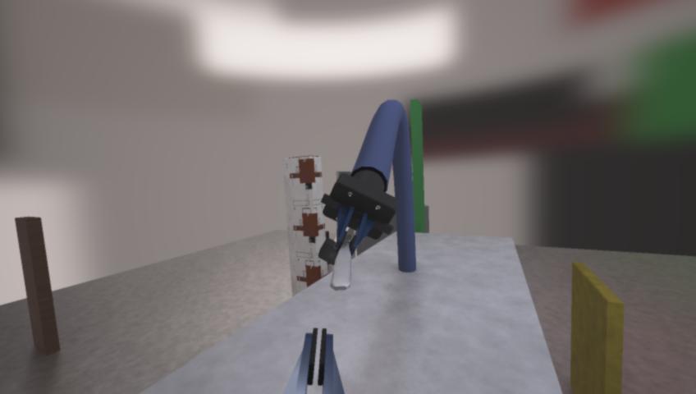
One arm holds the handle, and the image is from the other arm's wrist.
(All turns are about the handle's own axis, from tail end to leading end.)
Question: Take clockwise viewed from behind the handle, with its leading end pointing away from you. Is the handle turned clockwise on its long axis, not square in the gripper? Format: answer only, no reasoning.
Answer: Yes

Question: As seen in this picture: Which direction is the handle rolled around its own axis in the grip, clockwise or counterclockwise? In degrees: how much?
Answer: 28.7° counterclockwise

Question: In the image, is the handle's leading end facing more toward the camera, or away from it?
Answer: Toward
